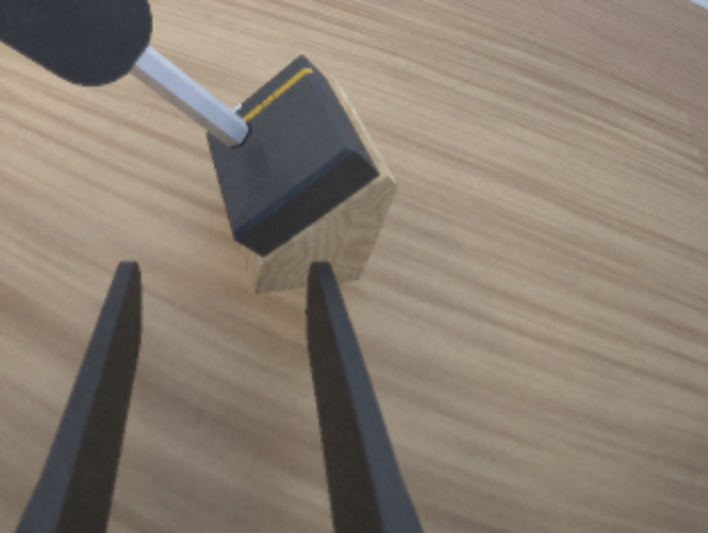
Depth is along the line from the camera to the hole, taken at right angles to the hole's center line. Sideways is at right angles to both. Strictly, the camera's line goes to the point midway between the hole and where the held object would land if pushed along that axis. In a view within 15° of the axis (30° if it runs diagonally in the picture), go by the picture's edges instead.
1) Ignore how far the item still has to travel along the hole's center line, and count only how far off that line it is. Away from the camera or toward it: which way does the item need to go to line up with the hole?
away
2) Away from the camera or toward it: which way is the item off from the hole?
toward
